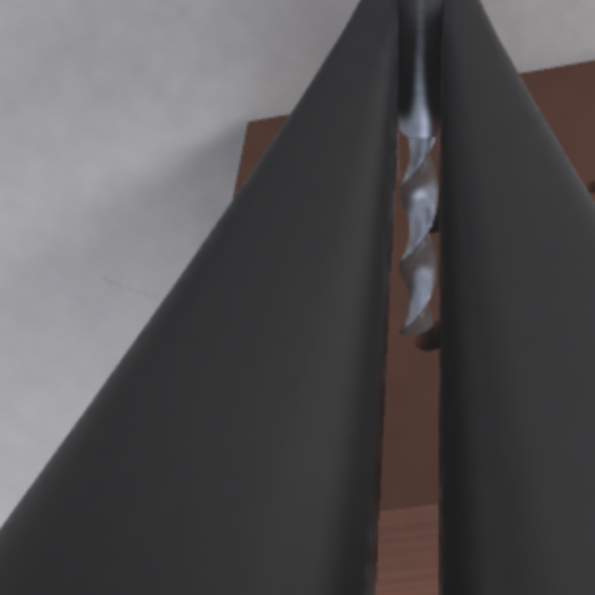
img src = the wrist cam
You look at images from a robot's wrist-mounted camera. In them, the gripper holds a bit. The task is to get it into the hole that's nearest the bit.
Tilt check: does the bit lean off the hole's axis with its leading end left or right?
Left
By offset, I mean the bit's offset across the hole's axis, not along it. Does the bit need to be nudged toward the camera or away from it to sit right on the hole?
Away from it
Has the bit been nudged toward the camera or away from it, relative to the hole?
Toward it
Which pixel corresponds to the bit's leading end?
(416, 327)
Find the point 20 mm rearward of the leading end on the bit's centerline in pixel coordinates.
(418, 198)
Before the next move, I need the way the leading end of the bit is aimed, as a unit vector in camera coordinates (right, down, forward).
[0.00, 0.83, 0.55]
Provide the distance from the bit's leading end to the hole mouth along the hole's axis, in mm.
7
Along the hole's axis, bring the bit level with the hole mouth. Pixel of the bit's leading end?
(430, 368)
